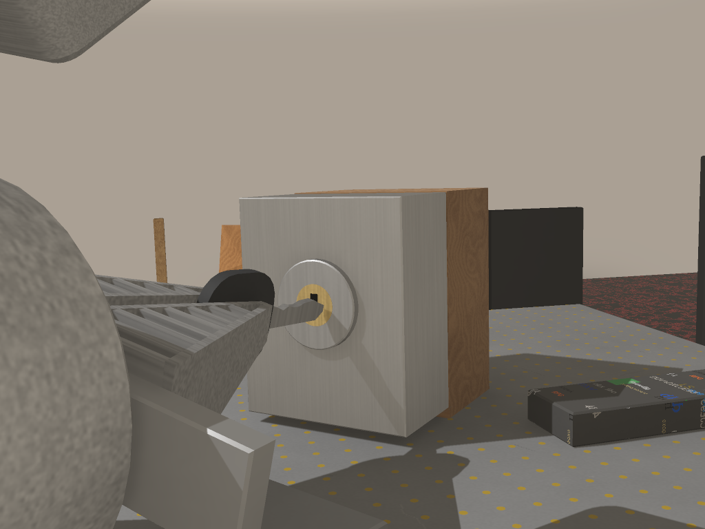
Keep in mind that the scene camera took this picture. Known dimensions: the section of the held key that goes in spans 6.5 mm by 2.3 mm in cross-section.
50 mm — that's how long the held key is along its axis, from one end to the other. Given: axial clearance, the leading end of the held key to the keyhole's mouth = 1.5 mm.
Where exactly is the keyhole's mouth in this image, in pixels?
[314, 305]
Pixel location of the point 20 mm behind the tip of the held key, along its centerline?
[277, 314]
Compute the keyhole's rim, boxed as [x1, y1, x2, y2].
[310, 293, 318, 317]
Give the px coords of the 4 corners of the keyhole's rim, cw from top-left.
[310, 293], [317, 293], [318, 317], [310, 316]
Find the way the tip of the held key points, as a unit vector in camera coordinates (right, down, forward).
[0.54, -0.05, 0.84]
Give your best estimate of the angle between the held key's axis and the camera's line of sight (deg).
35.5°
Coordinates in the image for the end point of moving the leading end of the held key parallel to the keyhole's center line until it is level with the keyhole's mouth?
[322, 306]
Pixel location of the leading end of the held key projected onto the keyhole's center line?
[311, 306]
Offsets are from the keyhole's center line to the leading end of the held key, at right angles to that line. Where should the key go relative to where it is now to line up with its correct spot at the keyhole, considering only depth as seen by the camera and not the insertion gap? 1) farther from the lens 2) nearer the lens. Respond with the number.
1
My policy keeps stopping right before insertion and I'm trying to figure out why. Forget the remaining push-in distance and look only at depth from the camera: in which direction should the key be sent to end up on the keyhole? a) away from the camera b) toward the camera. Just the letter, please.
a
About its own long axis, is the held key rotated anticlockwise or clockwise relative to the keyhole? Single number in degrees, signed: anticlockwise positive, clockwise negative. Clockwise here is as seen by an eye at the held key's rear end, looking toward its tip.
-12.9
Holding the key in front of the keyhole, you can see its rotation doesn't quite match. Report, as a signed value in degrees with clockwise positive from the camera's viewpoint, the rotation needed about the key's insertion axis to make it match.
-12.9 degrees
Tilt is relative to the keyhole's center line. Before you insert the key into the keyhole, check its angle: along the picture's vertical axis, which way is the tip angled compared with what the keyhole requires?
Down
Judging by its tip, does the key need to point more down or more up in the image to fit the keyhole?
up
